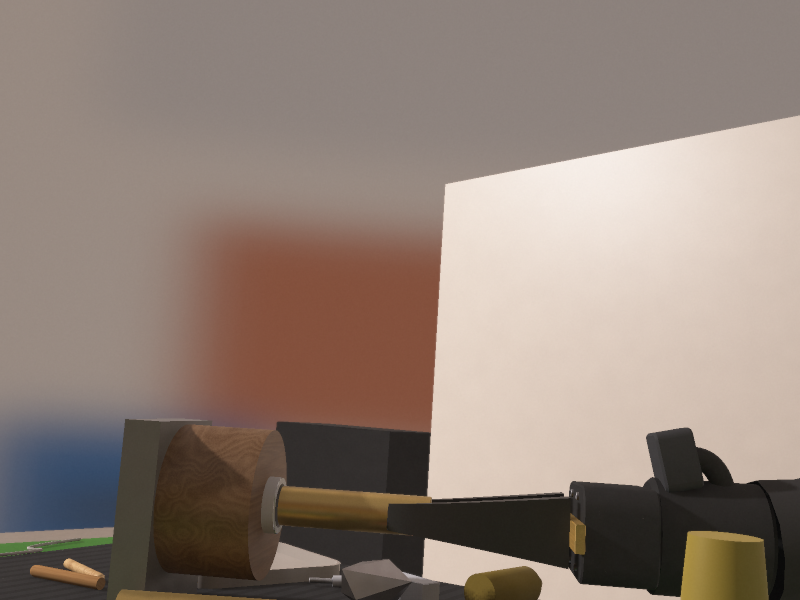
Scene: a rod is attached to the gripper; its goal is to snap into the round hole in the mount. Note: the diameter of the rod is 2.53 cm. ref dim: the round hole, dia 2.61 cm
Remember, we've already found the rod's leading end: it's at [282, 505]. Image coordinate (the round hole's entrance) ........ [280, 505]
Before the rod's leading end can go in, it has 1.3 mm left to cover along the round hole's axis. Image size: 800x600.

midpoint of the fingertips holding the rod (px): [390, 514]
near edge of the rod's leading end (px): [277, 505]
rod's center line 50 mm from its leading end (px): [357, 511]
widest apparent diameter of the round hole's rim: 41 px
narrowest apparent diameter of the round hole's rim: 9 px
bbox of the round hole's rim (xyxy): [275, 485, 285, 525]
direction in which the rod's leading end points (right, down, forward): [-0.99, -0.05, 0.11]
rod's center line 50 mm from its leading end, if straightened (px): [357, 511]
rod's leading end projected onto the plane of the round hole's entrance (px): [280, 505]
